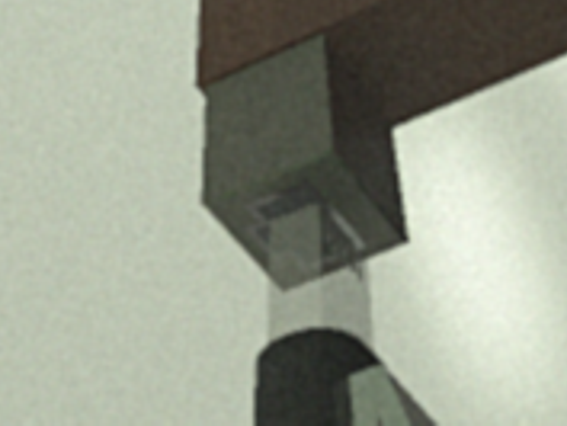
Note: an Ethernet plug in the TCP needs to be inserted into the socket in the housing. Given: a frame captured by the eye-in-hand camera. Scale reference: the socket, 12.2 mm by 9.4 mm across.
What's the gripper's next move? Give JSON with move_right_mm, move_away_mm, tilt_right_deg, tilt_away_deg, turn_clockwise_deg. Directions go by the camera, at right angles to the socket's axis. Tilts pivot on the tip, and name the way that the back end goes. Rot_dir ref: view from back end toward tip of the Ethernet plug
{"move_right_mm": -1.5, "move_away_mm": 2.7, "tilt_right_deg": 2, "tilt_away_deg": -1, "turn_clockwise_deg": 0}
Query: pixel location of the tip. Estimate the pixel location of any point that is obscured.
(319, 240)
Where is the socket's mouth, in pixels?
(306, 226)
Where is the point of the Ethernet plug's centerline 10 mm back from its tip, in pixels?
(321, 321)
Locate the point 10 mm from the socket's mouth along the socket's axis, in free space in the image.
(310, 303)
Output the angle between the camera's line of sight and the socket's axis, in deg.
52
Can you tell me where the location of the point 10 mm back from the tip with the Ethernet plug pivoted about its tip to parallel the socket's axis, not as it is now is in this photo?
(325, 321)
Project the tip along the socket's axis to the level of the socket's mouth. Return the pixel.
(317, 210)
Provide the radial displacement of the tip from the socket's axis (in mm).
3
